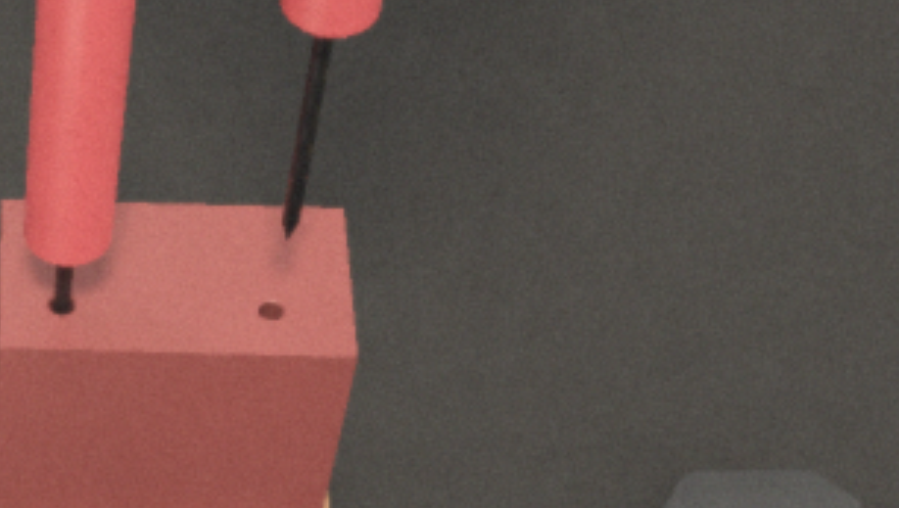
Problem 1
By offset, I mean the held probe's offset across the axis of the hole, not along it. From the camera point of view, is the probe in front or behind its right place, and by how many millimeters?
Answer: In front, 2.2 mm
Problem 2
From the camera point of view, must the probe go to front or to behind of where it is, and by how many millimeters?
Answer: To behind, 2.2 mm
